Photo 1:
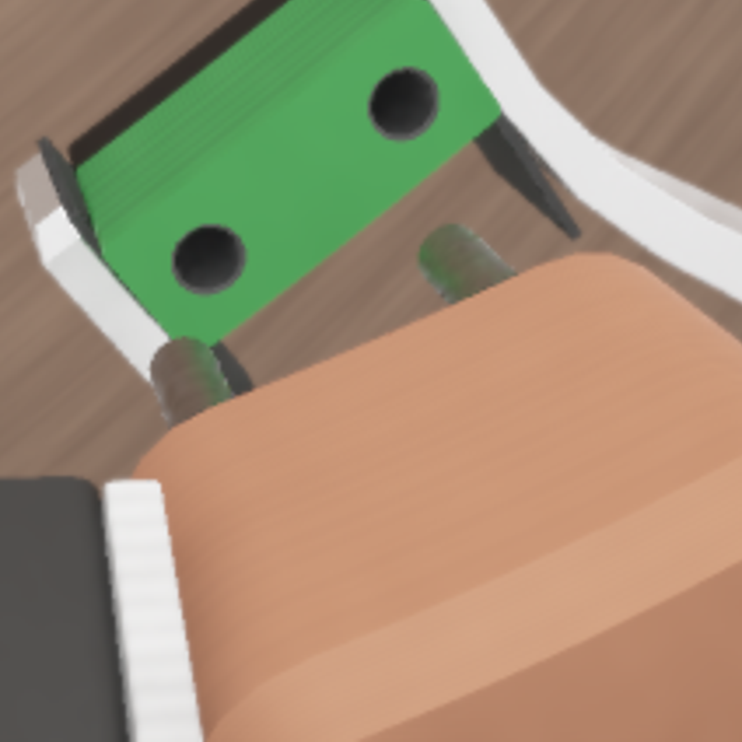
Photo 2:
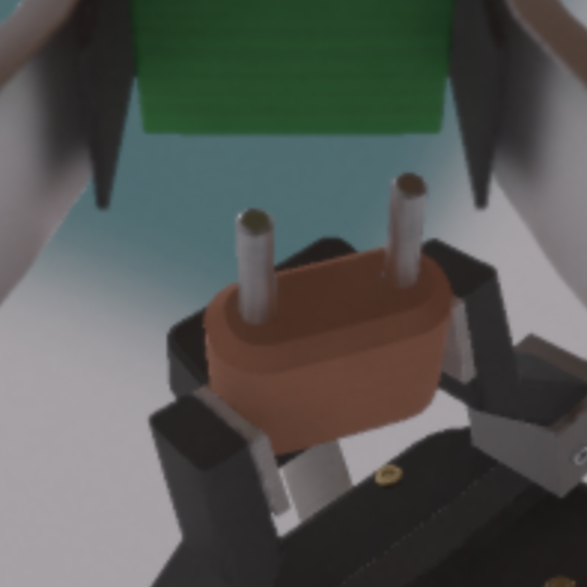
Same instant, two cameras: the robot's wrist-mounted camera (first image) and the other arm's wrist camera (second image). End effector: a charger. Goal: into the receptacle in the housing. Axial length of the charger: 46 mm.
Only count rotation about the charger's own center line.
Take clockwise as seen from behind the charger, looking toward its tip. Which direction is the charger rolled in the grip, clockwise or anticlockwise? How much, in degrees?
21.6° anticlockwise
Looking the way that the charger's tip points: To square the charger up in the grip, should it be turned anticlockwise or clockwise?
clockwise
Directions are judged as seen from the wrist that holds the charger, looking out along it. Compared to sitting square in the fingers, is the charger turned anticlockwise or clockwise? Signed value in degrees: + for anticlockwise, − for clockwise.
21.6
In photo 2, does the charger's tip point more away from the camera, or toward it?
toward
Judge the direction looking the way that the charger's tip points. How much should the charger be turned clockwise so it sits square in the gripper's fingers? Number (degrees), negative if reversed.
21.6
